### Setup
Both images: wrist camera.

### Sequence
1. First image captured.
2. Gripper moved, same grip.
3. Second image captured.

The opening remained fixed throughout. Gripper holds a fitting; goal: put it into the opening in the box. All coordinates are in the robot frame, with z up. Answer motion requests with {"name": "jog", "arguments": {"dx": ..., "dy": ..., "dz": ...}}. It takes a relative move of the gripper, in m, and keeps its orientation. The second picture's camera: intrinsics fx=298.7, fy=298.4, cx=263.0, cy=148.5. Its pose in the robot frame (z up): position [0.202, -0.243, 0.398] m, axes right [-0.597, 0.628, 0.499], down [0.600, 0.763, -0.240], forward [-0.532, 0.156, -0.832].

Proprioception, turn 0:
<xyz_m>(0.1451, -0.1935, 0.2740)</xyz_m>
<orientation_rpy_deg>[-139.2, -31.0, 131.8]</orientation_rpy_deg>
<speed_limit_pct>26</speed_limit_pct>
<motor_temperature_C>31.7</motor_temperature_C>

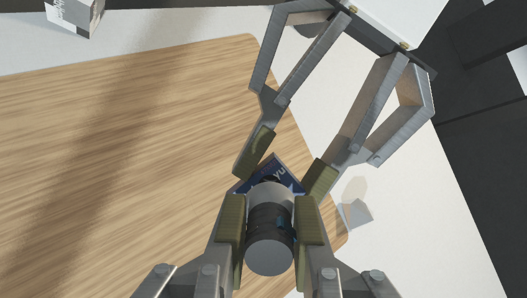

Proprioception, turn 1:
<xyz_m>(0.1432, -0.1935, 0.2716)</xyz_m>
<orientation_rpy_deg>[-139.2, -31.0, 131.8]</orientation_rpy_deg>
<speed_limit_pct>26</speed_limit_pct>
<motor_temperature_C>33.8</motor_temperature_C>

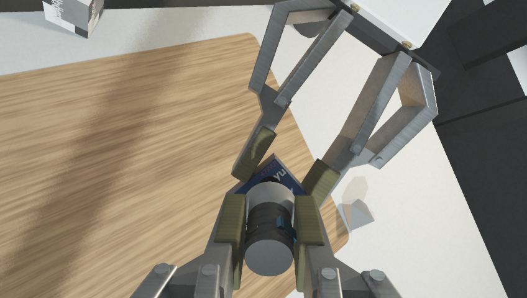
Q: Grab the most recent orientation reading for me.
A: [-139.2, -31.0, 131.8]
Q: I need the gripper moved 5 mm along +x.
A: {"name": "jog", "arguments": {"dx": 0.0050, "dy": 0.0000, "dz": 0.0000}}
